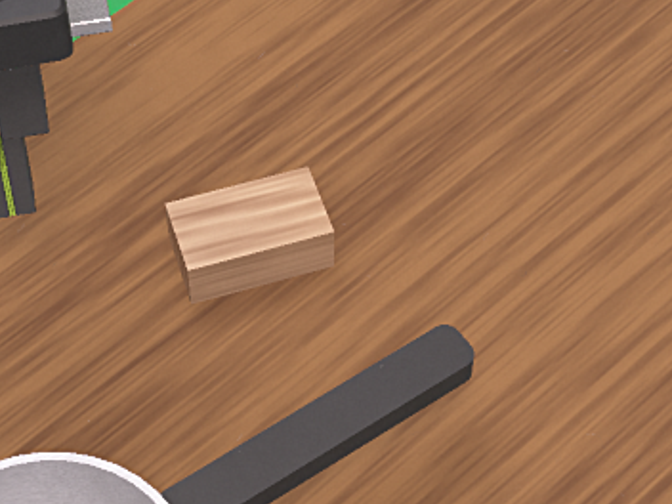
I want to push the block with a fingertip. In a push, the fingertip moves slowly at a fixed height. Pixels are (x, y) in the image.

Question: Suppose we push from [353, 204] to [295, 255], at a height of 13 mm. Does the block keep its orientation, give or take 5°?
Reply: No
